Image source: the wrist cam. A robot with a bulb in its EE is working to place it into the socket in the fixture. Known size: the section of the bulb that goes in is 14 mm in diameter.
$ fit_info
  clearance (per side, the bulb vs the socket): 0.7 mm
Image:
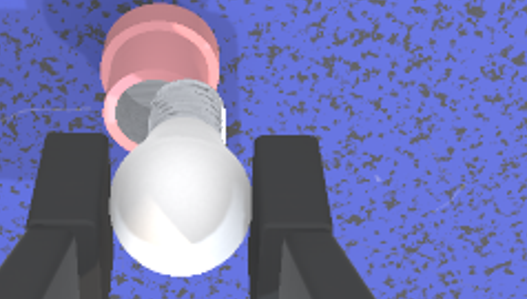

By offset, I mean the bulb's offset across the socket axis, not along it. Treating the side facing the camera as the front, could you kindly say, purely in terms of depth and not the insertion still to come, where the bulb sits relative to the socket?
In front of it
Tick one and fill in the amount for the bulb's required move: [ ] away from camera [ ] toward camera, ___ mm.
Away from camera, 3 mm
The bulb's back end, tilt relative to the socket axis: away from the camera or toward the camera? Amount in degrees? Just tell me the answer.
Toward, 1 degree
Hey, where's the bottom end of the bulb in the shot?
[187, 109]
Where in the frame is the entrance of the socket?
[155, 114]
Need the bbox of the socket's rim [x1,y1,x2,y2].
[114, 79, 196, 148]
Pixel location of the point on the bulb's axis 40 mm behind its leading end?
[177, 247]
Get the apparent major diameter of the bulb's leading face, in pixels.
72 px
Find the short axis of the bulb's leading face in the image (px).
62 px
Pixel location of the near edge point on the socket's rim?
[157, 79]
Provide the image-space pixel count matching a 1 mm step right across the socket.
5.3
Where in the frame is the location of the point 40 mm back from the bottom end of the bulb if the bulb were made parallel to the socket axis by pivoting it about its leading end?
[182, 252]
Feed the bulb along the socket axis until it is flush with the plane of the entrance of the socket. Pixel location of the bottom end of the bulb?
[188, 105]
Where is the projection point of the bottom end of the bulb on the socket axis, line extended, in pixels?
[155, 118]
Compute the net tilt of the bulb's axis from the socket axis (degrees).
2 degrees
